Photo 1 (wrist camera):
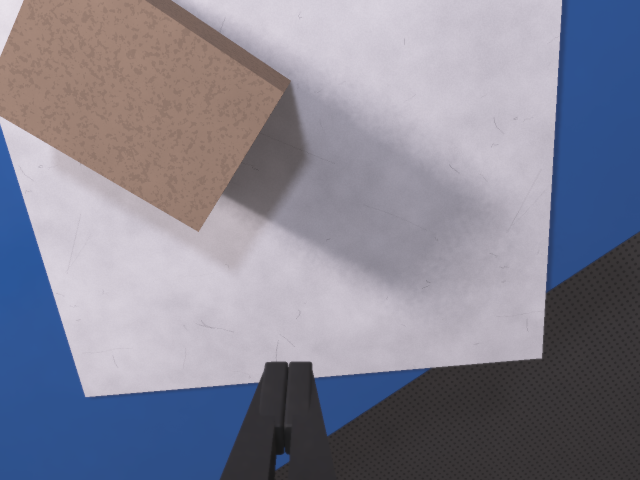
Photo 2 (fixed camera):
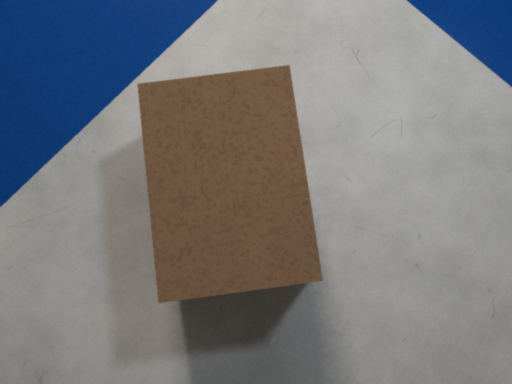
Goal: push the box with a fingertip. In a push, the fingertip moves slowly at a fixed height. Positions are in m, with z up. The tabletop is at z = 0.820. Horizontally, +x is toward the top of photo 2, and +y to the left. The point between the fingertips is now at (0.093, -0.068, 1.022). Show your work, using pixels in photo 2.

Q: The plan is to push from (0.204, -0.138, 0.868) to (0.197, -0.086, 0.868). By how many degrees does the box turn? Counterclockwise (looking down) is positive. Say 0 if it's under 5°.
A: Center of mass: (230, 191)
Path: (361, 171) to (270, 182)
Looking along the push, its line passes 0.001 m left of the center of mass.
That leaves almost no lever to turn it.
Answer: 0
